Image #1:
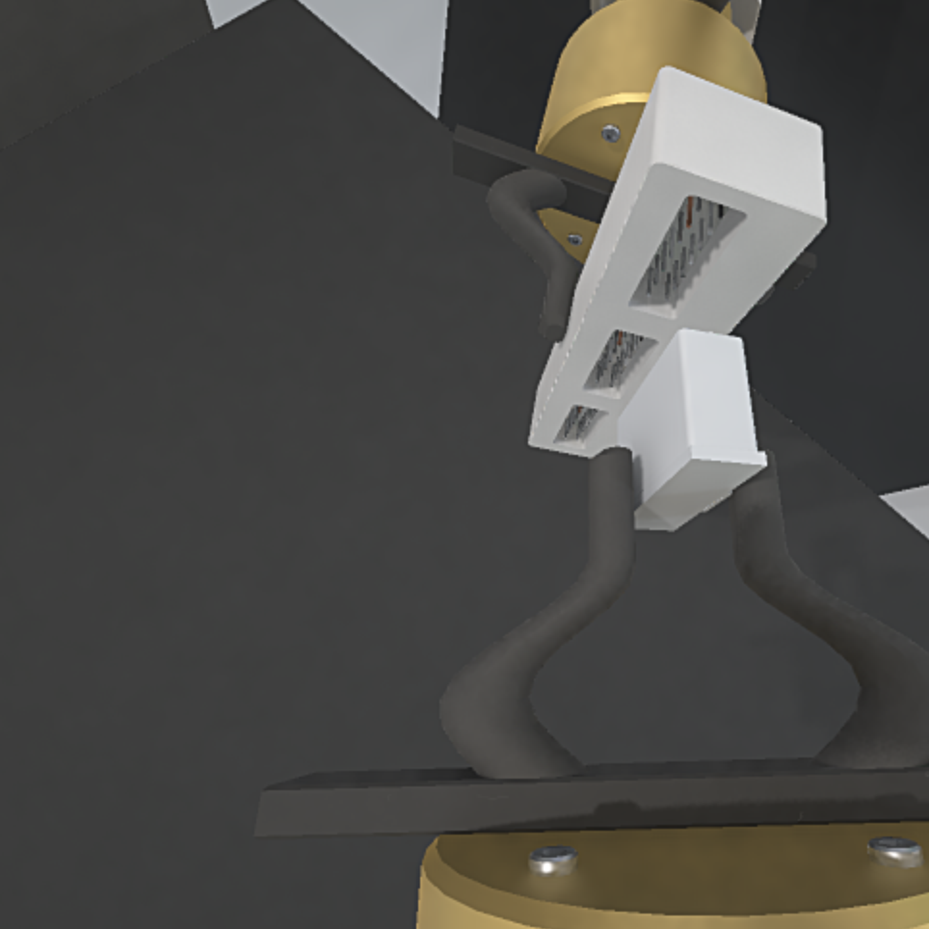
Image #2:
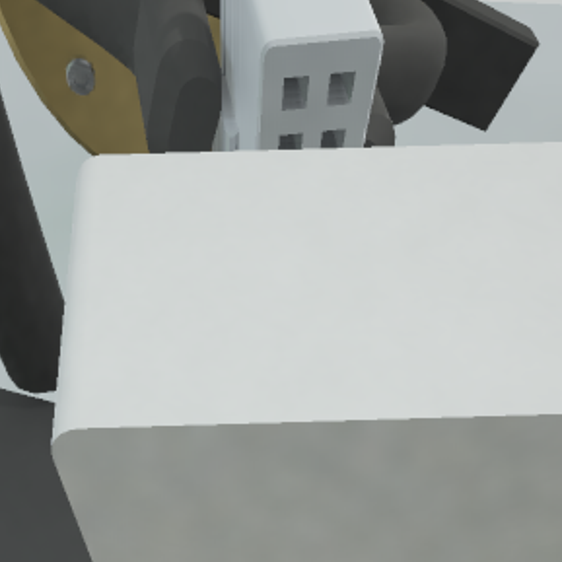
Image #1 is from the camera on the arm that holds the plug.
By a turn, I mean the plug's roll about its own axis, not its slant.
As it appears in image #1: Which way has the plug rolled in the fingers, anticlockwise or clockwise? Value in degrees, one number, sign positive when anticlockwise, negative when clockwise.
-19.8
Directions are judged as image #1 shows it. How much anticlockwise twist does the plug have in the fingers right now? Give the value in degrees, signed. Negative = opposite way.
-19.8
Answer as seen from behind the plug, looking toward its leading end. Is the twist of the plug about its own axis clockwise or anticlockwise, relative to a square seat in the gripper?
clockwise
